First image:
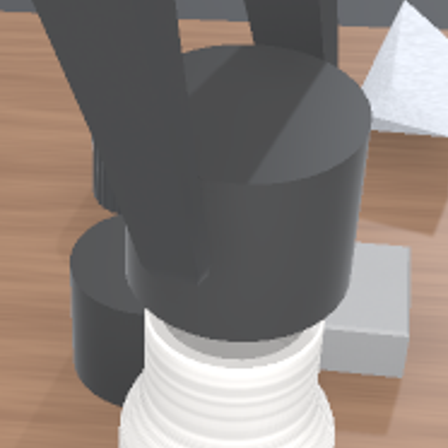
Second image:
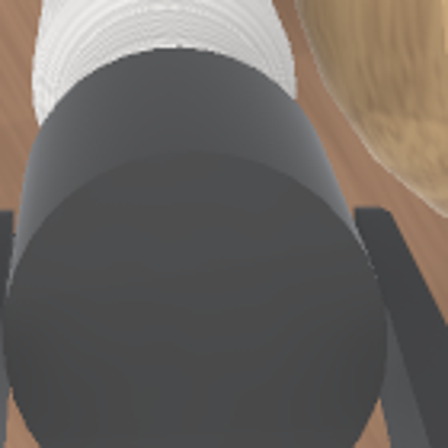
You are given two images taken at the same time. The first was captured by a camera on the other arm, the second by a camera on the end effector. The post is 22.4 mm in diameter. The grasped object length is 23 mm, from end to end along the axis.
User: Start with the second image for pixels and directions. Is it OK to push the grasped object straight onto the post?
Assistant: Yes. It's lined up and straight, so push it straight on.
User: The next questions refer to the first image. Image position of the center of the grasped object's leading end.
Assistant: [237, 267]
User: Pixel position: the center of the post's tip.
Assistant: [234, 308]
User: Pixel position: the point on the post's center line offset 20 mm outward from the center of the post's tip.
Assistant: [242, 179]
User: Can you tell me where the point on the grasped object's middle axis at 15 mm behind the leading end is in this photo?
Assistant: [243, 167]
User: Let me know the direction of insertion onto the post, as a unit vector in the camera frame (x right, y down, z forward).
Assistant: [0.04, 0.73, 0.68]
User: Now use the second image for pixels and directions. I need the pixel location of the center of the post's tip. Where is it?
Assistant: [173, 166]
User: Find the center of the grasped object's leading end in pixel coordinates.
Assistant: [177, 198]
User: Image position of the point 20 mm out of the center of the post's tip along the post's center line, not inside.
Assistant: [186, 273]
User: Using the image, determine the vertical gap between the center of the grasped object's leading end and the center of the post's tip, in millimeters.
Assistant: 6.7
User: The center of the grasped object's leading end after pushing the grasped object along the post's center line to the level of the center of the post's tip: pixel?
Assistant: [173, 166]
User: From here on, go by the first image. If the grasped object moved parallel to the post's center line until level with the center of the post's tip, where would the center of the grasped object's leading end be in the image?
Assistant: [234, 308]
